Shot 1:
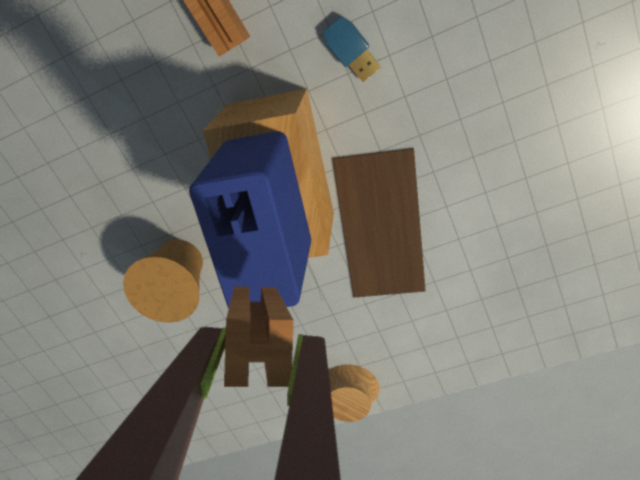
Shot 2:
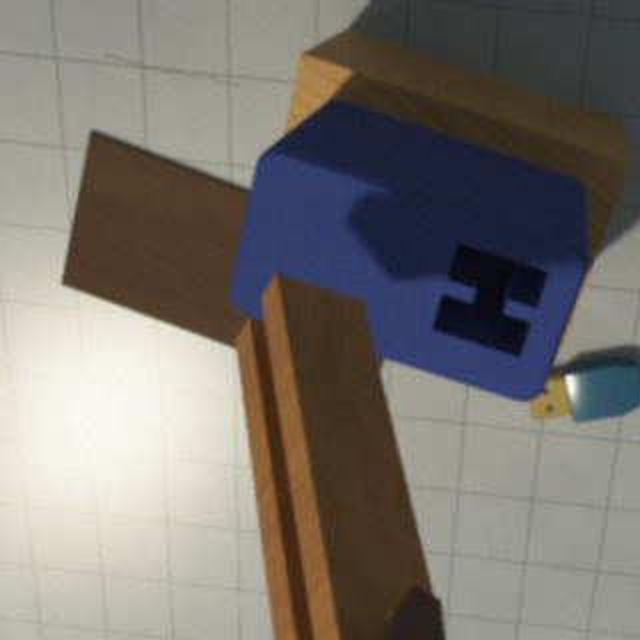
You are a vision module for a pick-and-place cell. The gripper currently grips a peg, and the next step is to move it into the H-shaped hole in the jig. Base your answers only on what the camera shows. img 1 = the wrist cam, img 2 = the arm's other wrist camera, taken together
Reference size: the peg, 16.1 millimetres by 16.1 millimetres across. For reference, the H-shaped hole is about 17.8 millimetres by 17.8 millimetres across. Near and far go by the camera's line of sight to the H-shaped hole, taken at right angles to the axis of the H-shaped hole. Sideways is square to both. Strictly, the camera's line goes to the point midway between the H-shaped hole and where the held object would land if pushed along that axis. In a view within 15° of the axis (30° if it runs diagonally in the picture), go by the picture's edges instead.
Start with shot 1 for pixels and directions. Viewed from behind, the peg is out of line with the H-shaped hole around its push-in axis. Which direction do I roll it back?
Counterclockwise
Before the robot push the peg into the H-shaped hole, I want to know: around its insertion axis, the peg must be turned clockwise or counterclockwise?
Counterclockwise
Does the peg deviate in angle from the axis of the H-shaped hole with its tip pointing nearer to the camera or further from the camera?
further
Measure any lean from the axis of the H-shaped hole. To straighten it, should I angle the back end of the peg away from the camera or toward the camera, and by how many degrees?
Away from the camera, 29 degrees
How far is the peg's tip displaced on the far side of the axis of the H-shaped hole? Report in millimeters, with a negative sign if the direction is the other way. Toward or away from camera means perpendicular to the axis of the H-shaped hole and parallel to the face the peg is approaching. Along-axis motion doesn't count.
21.6
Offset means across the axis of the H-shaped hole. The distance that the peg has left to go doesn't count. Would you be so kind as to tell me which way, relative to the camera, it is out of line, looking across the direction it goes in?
Away from the camera
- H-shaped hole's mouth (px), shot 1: (232,214)
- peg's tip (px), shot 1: (254,307)
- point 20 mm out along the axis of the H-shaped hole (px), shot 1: (220,236)
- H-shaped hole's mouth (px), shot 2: (489,301)
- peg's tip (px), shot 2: (299,321)
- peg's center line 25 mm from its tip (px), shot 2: (319,429)
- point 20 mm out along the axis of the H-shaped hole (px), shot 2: (481,338)
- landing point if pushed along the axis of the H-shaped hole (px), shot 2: (326,279)
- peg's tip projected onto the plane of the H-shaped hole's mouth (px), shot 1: (264,276)
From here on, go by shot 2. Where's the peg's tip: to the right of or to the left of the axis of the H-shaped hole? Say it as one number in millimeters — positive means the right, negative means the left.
-29.3
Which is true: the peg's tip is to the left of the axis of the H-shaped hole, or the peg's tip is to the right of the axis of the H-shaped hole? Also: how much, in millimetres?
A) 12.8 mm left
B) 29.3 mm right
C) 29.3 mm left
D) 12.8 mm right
C
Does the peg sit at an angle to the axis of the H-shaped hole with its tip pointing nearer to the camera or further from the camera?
nearer
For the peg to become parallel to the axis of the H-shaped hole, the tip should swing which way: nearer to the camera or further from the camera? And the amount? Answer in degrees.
further, 15°
